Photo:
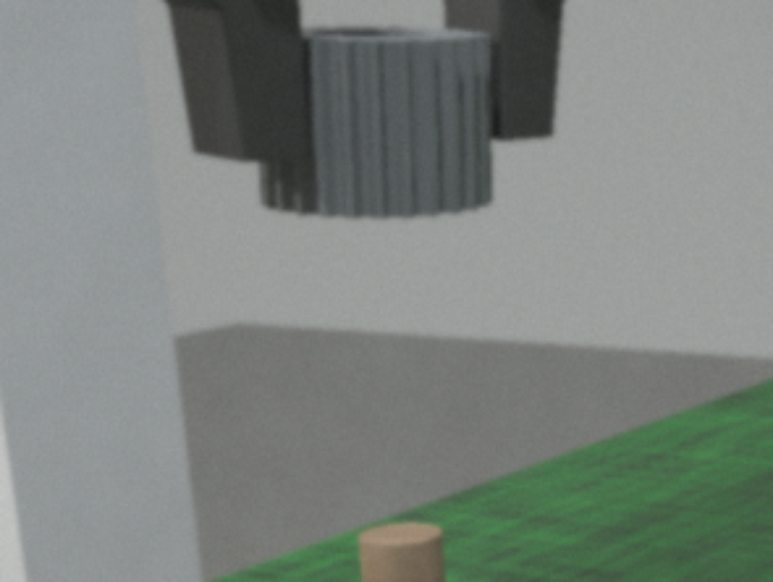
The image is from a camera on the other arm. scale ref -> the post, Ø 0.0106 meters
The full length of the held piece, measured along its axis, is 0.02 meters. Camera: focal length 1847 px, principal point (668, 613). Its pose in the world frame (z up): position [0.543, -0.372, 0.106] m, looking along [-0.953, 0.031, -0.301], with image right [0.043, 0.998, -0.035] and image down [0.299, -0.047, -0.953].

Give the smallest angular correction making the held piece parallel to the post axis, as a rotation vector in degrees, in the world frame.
[3, -3, 0]
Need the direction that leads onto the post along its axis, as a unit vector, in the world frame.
[0.00, 0.00, -1.00]
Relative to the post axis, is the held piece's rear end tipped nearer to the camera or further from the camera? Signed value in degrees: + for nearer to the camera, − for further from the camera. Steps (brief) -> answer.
If it were straight, the held piece would be seen about 85° from end-on
It's seen about 82° from end-on
Its rear end leans 85 - 82 = 3° nearer to the camera, so its bottom points further from the camera
So: 3
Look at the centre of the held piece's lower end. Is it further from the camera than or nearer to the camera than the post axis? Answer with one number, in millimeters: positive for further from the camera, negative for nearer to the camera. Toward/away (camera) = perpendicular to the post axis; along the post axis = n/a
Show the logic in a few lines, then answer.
Bottom at (377, 201), post at (400, 534)
Gap along the axis ≈ 41.3 mm
Pushed straight on, it lands at (403, 516)
Its miss has a component of 17.3 px further from the camera
Scale that way ≈ 1.88 px/mm
Offset = 17.3 / 1.88 = 9.2 mm
So: 9.2
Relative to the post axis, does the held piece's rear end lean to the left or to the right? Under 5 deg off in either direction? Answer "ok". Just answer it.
ok
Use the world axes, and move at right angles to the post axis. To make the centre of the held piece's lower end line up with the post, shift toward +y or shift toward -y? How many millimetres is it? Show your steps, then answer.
Move to the right ≈ -0.5 mm, along [-0.11, 0.99, 0.00]
Move further from the camera ≈ -9.2 mm, along [-0.99, -0.11, 0.00]
y: -0.5 × 0.99 + -9.2 × -0.11 = 0.5 mm
So: +y, 0.5 mm
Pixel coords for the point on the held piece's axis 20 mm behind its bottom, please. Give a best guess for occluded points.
(371, 37)
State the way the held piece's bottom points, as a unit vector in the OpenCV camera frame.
[-0.02, 0.94, 0.35]
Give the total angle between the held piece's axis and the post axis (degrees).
4 deg
